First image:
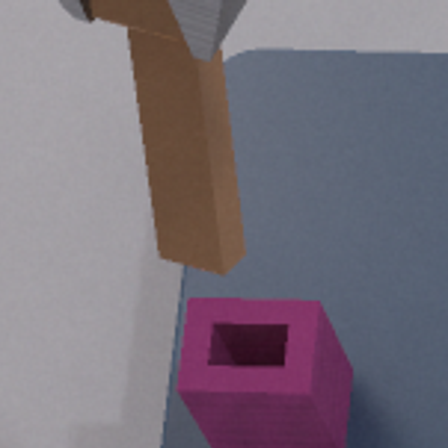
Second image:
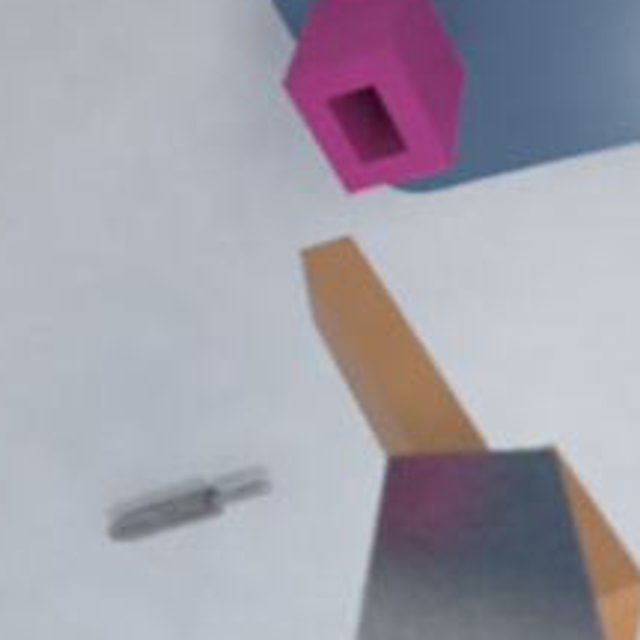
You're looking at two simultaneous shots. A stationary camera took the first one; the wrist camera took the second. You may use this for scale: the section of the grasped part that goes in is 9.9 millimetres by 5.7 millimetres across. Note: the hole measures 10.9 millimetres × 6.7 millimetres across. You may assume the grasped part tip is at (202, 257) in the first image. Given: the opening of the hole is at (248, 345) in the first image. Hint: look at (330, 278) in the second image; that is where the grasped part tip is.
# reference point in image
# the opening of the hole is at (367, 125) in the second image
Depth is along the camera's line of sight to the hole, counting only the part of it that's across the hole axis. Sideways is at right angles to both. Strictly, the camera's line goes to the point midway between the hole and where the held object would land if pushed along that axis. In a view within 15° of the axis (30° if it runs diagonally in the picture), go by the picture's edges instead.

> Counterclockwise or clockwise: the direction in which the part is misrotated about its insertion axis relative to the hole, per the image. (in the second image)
clockwise

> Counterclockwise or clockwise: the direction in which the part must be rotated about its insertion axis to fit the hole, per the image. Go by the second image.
counterclockwise
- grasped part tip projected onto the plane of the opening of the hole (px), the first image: (251, 347)
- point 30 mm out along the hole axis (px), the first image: (194, 245)

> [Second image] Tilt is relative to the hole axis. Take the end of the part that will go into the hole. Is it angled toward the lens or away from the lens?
Away from the lens

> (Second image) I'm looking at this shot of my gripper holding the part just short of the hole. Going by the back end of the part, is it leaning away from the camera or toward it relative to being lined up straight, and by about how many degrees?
Toward the camera, 15°
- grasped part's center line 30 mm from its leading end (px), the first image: (177, 61)
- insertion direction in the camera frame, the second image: [0.10, -0.83, 0.54]
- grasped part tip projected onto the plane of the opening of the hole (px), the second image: (366, 129)
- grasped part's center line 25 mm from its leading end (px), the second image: (417, 425)
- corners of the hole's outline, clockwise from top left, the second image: (324, 99), (374, 84), (410, 151), (362, 164)

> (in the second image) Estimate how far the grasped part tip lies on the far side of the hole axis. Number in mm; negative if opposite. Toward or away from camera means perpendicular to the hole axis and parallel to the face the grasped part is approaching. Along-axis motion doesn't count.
1

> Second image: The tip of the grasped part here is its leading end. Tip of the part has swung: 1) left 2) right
1

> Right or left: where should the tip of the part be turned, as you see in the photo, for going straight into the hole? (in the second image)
right
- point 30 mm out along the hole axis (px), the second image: (327, 290)
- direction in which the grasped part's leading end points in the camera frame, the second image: [-0.38, -0.69, 0.61]

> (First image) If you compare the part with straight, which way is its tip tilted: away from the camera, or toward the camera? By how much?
Toward the camera, 24 degrees

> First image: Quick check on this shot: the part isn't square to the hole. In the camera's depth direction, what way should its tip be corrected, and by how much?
Away from the camera, 24°
